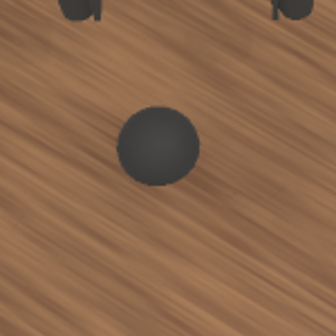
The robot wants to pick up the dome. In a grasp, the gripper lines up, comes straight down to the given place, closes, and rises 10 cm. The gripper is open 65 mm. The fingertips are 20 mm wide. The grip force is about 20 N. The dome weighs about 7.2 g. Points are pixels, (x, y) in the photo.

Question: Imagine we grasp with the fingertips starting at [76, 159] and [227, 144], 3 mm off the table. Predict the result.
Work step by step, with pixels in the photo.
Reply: Way in: clear.
The fingers overlap it by 15 mm from their tips.
Width at the pads: 34 mm
Once gripped, the pads press on it about 15° from head-on.
Weight: about 7.2 g
Center of mass: [156, 141], 3 mm horizontally from the middle of where it's gripped
The pads can hold that.
Answer: It's held firmly, and lifts cleanly.
